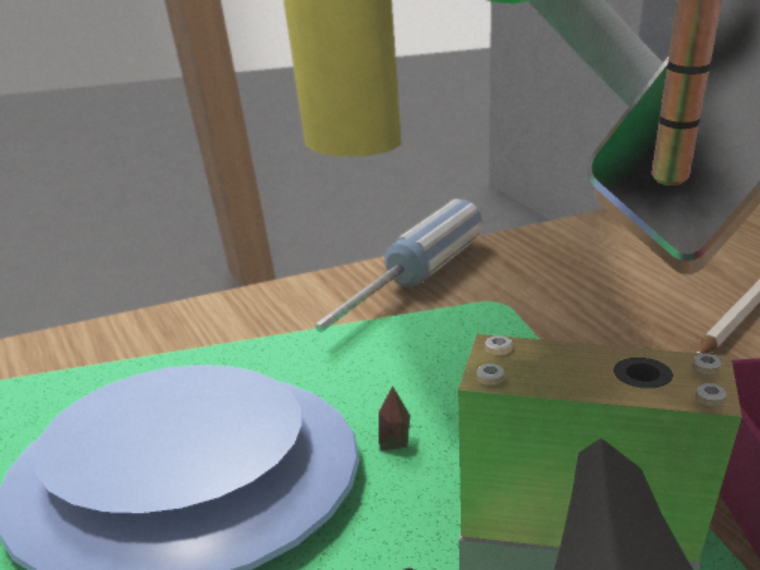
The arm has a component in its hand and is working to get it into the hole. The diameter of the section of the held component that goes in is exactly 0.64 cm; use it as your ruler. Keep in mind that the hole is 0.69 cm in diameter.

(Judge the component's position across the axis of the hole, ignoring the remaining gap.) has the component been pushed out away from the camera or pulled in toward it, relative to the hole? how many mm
pushed out away from the camera, 1.4 mm

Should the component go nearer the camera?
Yes

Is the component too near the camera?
No

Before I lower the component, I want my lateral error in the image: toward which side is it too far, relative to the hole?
The left.

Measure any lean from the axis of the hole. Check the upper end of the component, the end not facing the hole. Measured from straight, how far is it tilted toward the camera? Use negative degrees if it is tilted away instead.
4°

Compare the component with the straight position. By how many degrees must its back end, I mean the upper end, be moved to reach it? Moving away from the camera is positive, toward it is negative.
+4°
